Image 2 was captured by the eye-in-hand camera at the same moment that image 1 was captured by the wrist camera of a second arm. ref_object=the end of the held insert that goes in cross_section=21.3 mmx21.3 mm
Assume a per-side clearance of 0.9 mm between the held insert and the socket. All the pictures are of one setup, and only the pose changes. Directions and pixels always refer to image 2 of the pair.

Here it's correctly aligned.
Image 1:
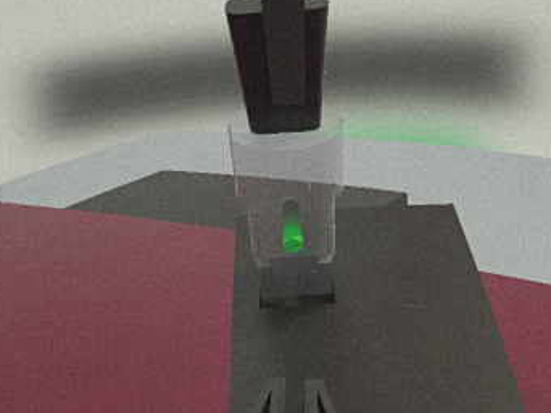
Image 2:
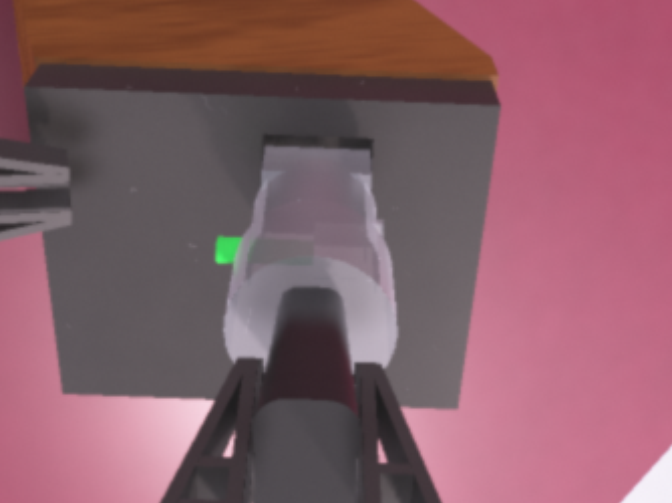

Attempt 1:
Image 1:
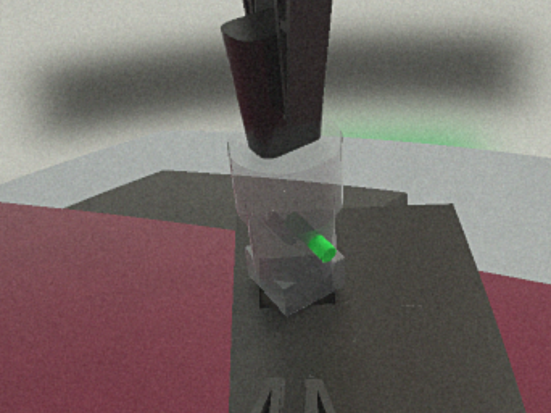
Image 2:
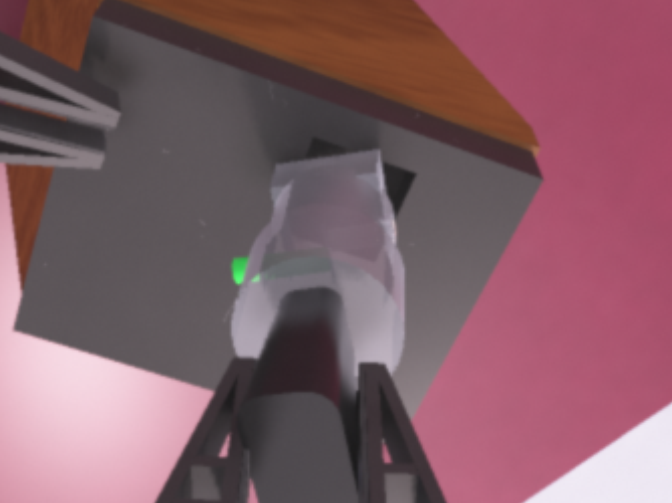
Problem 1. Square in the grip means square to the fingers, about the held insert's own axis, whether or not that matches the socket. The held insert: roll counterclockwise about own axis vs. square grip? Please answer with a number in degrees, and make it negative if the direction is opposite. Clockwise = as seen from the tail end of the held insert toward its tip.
13
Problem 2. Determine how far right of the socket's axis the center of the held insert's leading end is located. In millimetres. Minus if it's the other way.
-1.9
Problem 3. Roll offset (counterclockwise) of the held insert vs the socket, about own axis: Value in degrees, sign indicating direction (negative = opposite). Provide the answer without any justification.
31
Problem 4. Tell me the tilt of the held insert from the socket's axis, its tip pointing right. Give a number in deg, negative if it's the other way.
3
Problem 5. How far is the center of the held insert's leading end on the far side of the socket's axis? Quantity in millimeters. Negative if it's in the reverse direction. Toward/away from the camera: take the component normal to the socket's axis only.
-0.6
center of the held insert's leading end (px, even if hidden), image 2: (336, 201)
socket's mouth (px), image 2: (345, 202)
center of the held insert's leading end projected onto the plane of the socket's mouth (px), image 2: (336, 199)
